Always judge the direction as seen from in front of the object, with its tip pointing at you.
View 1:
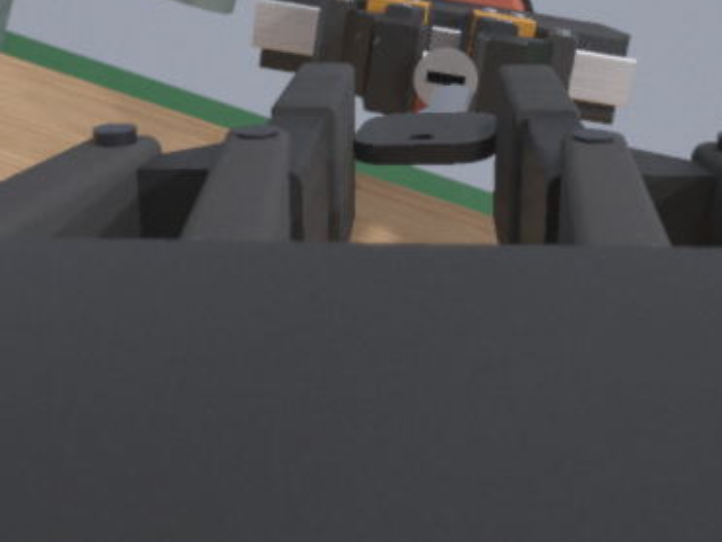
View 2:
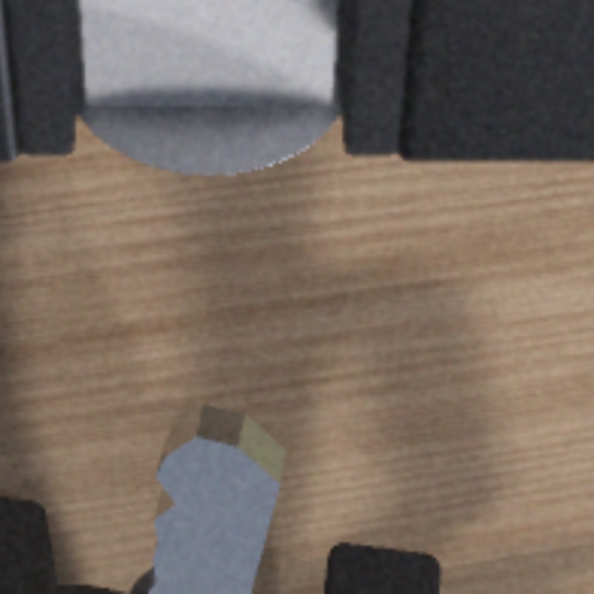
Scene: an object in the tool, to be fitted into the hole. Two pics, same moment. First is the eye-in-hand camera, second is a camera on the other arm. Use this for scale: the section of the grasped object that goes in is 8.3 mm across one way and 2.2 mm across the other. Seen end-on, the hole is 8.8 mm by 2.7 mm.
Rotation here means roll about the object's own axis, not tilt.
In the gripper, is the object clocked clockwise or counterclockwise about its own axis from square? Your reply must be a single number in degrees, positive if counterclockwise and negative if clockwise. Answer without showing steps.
-3
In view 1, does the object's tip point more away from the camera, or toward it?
Away
